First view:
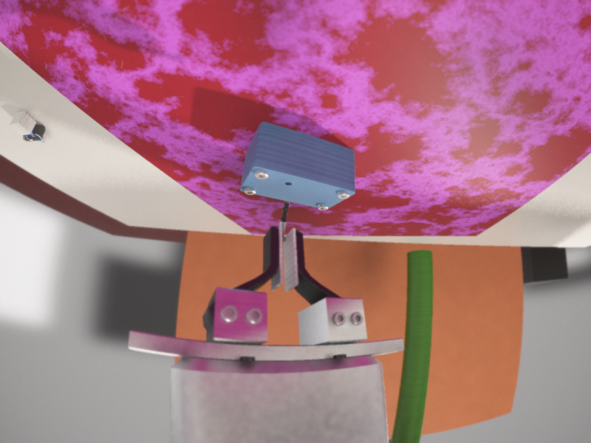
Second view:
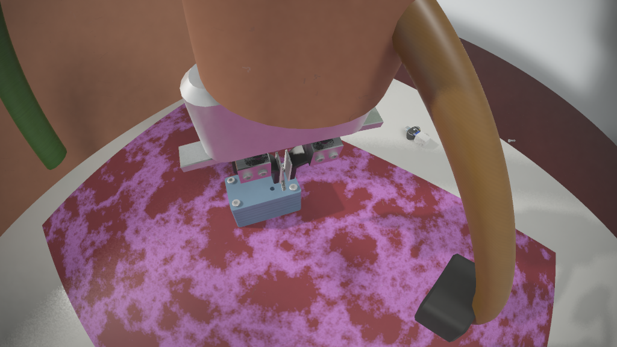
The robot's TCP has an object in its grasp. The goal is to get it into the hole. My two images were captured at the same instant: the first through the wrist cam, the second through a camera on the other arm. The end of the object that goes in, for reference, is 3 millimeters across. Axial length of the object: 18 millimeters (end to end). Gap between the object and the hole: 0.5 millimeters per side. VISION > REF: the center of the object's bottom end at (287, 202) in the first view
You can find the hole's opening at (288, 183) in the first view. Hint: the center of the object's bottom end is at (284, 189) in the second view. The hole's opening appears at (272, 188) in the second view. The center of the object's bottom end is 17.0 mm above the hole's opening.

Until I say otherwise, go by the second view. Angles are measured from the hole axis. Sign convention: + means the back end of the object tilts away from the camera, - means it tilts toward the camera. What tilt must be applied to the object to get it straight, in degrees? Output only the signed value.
-18

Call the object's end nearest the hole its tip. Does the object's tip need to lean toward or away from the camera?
It needs to lean away from the camera.

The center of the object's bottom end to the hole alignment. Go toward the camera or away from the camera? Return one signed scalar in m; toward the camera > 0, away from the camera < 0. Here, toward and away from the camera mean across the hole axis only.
-0.0151
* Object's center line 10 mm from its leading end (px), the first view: (282, 224)
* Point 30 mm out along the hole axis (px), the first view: (283, 239)

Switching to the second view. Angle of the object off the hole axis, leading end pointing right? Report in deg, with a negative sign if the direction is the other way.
4
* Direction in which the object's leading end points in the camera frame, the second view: [0.08, 0.84, 0.53]
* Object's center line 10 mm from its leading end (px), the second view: (282, 178)
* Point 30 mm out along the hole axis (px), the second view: (269, 163)
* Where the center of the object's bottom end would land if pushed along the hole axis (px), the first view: (290, 168)
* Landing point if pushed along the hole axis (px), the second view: (285, 202)

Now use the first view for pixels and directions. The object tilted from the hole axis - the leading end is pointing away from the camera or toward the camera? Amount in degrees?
Toward, 17 deg
